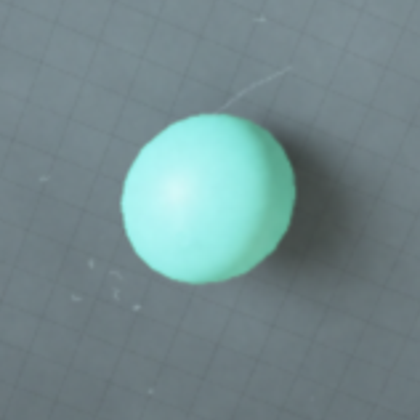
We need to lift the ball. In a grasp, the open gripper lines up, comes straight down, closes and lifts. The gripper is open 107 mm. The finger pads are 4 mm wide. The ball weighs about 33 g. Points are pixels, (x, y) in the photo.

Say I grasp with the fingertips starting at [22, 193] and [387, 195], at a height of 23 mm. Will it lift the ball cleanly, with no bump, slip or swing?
Yes.
